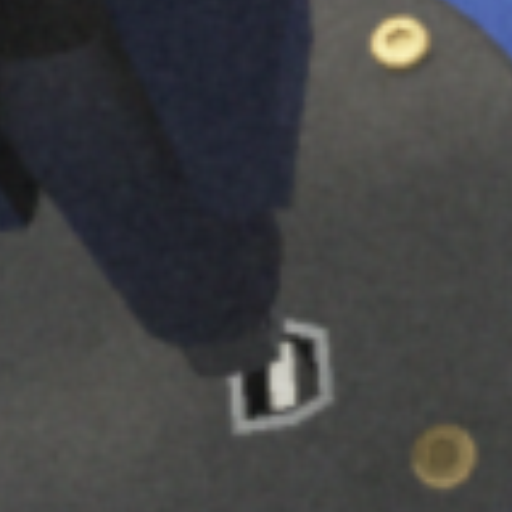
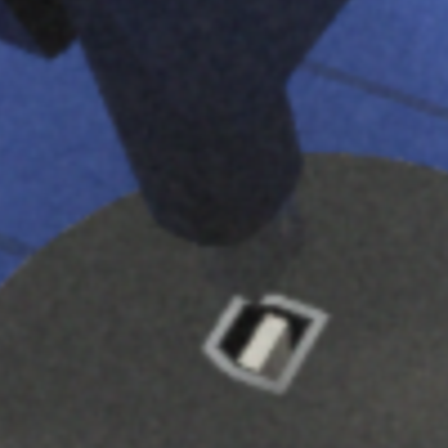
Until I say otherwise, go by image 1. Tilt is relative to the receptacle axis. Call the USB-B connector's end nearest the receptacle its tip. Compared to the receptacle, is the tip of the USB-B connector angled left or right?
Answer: Left.
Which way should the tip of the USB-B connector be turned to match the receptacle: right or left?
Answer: Right
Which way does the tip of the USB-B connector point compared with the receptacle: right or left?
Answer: Left
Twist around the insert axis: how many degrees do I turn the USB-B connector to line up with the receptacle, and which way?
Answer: 7°, counterclockwise
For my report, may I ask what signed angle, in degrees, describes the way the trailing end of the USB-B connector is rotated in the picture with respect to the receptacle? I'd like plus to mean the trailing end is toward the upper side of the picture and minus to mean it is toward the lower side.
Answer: +7°
